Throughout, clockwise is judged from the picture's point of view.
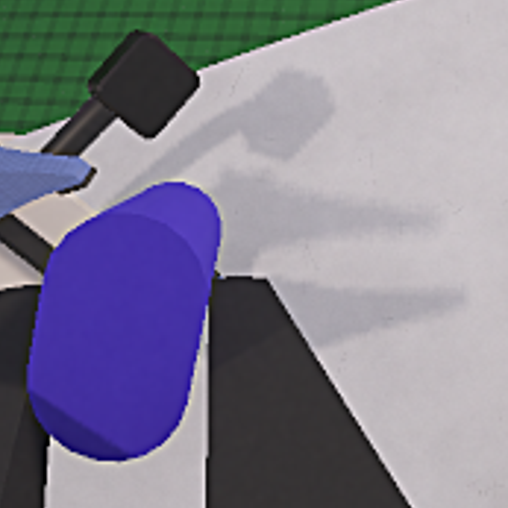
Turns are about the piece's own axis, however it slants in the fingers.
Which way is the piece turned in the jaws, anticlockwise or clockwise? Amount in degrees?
Clockwise, 14°
